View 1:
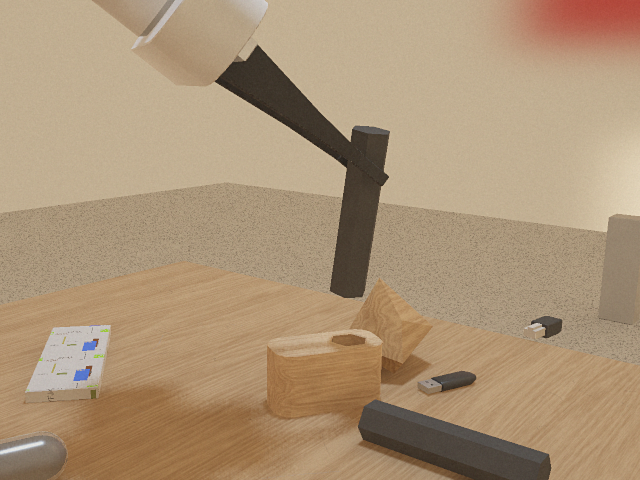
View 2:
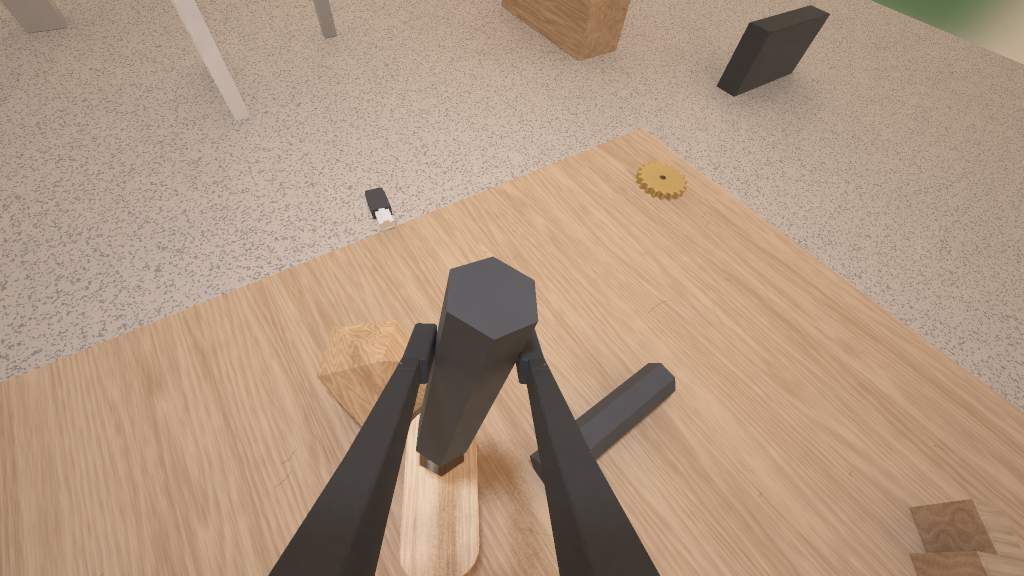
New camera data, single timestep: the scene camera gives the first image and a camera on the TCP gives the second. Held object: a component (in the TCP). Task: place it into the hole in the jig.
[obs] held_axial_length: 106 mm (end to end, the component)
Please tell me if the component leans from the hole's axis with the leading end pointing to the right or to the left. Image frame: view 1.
left
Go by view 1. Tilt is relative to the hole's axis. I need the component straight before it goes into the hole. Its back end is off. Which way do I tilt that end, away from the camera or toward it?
Away from the camera.
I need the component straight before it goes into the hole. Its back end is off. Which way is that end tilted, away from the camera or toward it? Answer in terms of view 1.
Toward the camera.
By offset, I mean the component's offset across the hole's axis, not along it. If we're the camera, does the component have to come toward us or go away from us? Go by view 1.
away from us
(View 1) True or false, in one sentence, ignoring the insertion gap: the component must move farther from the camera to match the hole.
True, it must move farther from the camera.
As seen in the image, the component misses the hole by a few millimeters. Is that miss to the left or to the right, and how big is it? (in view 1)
To the left, 2 mm
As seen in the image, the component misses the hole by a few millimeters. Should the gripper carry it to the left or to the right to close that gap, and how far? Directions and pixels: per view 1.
To the right, 2 mm
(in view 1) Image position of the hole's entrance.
(348, 339)
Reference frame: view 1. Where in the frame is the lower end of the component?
(347, 290)
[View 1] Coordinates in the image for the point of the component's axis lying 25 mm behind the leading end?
(352, 255)
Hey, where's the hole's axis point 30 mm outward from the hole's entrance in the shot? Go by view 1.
(349, 295)
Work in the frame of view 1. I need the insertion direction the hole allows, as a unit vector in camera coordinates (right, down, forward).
[-0.02, 0.98, 0.22]
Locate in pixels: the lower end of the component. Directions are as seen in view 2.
(442, 436)
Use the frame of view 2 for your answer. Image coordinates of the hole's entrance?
(441, 449)
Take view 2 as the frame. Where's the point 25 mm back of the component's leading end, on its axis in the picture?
(449, 416)
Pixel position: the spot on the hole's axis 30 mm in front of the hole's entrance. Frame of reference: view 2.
(438, 433)
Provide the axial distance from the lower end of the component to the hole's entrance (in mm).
34
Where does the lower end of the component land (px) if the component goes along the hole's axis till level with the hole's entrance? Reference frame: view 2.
(445, 454)
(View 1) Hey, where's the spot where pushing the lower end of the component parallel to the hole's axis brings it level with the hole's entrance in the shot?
(346, 340)
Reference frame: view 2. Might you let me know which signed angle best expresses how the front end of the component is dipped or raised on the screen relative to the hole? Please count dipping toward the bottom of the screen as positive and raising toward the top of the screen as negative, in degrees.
+3°
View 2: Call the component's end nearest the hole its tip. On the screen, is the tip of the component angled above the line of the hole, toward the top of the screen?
No
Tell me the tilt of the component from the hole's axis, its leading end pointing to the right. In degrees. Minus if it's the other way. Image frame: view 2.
-9
